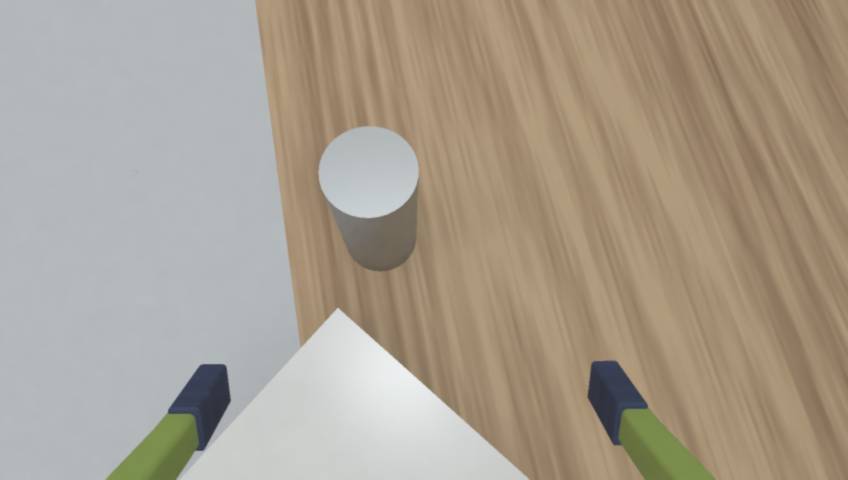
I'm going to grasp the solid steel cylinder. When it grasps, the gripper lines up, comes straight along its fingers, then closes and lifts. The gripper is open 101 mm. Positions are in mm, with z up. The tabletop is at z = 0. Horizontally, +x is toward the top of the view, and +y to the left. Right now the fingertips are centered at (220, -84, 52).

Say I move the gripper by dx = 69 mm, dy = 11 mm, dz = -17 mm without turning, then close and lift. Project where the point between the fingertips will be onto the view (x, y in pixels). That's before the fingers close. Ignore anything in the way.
(381, 180)

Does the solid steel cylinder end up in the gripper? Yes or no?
Yes
